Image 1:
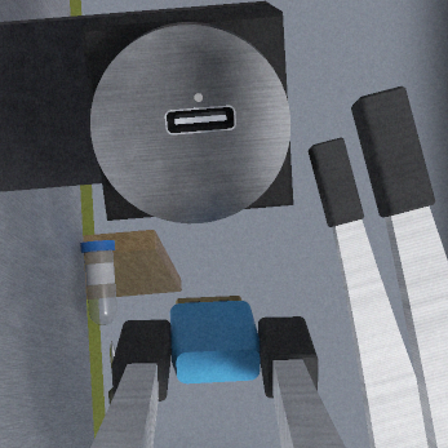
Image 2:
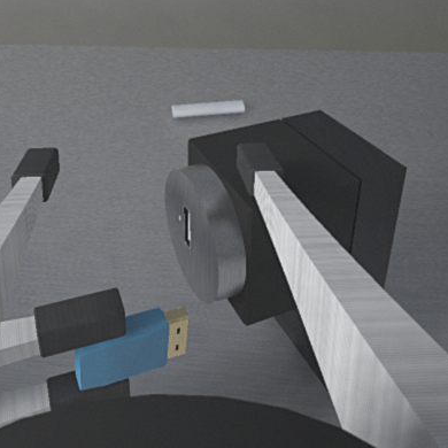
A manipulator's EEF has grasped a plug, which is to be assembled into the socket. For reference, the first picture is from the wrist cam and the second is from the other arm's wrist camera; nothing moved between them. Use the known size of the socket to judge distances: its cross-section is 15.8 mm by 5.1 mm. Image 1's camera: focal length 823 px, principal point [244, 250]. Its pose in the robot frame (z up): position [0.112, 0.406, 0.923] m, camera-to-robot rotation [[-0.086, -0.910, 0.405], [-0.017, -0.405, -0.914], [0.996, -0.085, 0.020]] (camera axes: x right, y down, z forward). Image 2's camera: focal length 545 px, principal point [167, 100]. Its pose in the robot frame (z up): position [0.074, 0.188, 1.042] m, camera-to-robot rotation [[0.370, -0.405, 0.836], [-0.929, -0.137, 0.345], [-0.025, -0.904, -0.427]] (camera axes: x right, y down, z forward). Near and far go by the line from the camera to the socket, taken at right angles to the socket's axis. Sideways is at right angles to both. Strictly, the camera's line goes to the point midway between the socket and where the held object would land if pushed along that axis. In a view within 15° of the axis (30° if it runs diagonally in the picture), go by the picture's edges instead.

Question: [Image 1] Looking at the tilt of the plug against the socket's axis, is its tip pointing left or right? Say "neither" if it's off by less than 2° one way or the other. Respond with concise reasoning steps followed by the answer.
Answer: Tip at [208, 305]
30 mm back along its center line: [218, 365]
If it were straight, that would be at [209, 365]
The difference has a component of 8.5 px right
At about 5.1 px/mm, that's 8.5 / 5.1 = 1.7 mm
Its back end leans asin(1.7 / 30) = 3° that way, so its tip points left
Answer: left
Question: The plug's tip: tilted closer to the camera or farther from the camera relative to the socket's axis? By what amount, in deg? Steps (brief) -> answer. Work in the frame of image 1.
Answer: If it were straight, the plug would be seen about 23° from end-on
It's seen about 23° from end-on
Its back end leans 23 - 23 = 0°
Answer: 0°
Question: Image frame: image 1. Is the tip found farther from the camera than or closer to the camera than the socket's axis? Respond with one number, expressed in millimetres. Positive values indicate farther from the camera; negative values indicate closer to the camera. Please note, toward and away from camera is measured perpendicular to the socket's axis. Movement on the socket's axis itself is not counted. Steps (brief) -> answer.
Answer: Image 1: tip at [208, 305], socket at [200, 120]
Image 2: tip at [184, 330], socket at [187, 226]
Let g be the gap along the axis, d the offset away from image 1's camera, and s the offset to the right in image 1
s ≈ 1.7 mm
In image 1 it looks 42.1 mm out along the axis: 0.18 g + 0.98 d - 0.02 s = 42.1
In image 2 it looks 8.2 mm out along the axis: 0.95 g - 0.21 d - 0.22 s = 8.2
Solving: g = 17.8 mm, d = 39.7 mm
Answer: +39.7
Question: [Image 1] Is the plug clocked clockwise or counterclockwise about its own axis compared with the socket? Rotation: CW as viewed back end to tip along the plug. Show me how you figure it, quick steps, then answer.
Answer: Across its tip, its midline runs from [175, 306] to [241, 303]
Matched to the socket, that would run from [175, 308] to [241, 301]
So it's rolled about 4° clockwise
Answer: clockwise
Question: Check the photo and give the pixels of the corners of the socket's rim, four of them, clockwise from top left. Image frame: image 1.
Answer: [165, 112], [233, 106], [235, 128], [168, 133]
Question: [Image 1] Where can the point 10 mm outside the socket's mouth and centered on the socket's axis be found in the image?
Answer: [200, 128]
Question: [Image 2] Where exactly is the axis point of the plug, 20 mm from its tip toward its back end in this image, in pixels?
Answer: [116, 350]
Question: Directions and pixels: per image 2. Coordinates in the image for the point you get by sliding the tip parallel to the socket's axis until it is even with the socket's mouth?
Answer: [240, 310]
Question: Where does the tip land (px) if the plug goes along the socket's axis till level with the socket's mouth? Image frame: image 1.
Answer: [208, 277]
